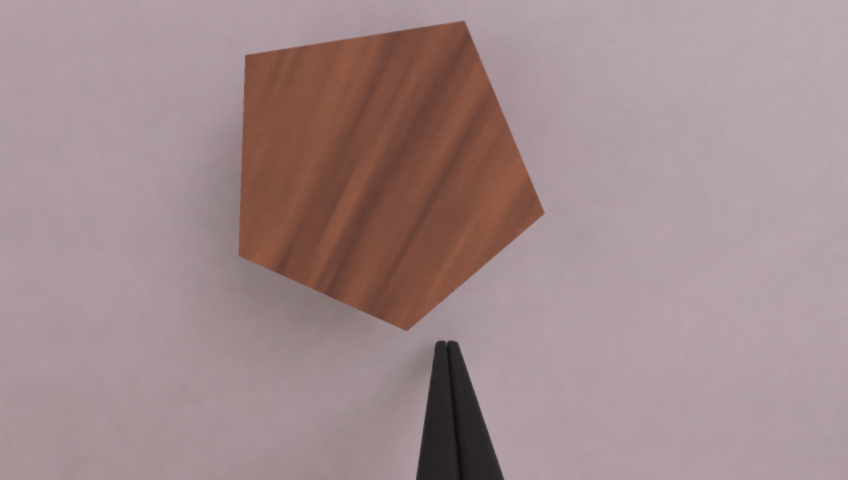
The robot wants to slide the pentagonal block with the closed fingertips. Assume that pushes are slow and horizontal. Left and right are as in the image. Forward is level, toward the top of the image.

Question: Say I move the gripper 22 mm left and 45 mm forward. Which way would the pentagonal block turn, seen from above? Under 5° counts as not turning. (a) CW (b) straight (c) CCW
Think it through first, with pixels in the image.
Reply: The push goes from [446, 347] to [369, 207].
In the image, it goes mostly up.
The center of mass is at [386, 168]. Projected to the push's height, it's at [389, 158].
The push's line passes left of the center of mass.
Pushing up, left of the center of mass, turns it clockwise.
Answer: a

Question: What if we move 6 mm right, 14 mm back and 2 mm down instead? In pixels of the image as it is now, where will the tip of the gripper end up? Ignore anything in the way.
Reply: [462, 382]

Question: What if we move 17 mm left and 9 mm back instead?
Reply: [390, 372]

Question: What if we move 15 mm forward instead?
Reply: [447, 304]
